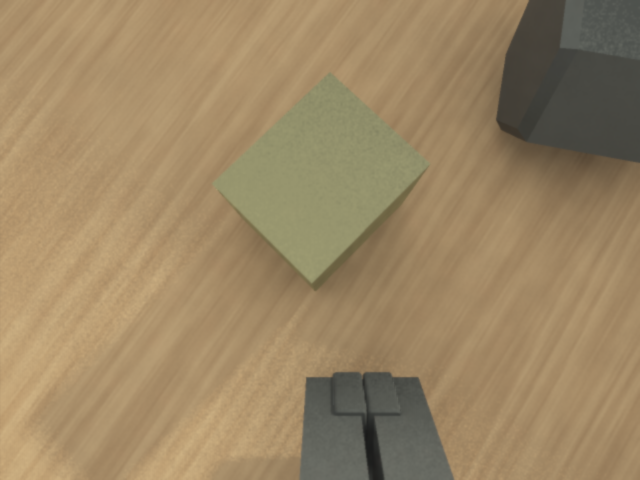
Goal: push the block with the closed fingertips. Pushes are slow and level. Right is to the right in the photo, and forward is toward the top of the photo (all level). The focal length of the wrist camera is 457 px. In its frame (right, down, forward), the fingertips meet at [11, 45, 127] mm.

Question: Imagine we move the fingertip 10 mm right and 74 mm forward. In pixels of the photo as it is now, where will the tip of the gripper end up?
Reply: [390, 148]

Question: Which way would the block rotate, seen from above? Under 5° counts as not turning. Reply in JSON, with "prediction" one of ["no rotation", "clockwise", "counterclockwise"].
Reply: {"prediction": "counterclockwise"}

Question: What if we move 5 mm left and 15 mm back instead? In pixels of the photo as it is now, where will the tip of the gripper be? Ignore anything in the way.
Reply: [345, 460]

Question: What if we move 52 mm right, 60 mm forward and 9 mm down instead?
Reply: [520, 201]

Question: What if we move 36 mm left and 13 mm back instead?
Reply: [229, 454]
